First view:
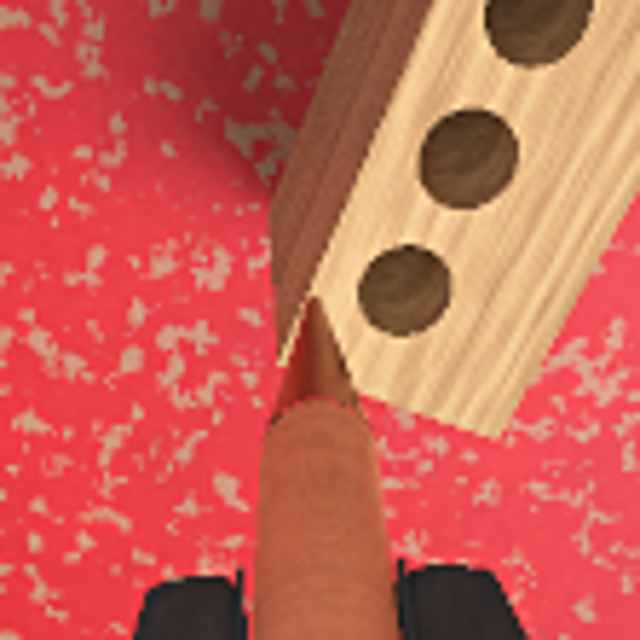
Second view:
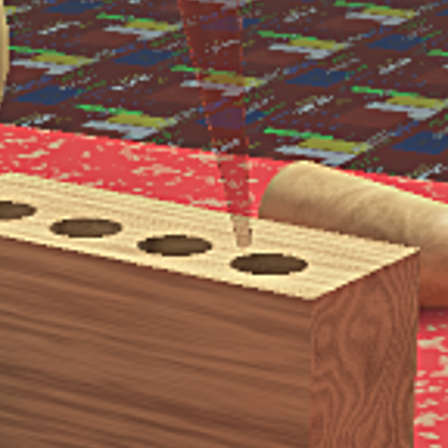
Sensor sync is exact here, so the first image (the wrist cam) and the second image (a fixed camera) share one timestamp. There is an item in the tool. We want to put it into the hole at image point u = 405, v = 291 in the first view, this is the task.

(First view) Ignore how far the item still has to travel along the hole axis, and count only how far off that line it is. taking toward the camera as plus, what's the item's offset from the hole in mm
+4 mm
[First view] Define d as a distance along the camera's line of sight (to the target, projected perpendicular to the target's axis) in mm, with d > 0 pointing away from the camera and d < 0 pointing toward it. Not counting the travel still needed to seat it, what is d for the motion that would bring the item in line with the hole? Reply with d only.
4
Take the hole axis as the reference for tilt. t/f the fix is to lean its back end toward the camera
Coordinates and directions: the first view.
false
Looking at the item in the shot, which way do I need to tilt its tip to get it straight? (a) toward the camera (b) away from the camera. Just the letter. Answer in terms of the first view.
a
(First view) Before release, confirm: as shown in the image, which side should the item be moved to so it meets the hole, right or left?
Right
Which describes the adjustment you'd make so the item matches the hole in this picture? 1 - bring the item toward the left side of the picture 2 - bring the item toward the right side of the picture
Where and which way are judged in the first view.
2
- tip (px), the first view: [314, 304]
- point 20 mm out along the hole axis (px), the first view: [421, 361]
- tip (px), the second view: [244, 246]
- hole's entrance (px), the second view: [268, 264]
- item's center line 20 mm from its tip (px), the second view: [226, 122]
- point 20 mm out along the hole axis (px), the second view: [270, 143]
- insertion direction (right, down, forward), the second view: [-0.01, 0.95, 0.33]
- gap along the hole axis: 6 mm
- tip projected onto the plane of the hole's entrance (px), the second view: [244, 285]
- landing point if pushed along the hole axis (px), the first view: [311, 283]
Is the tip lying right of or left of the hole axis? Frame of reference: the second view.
left
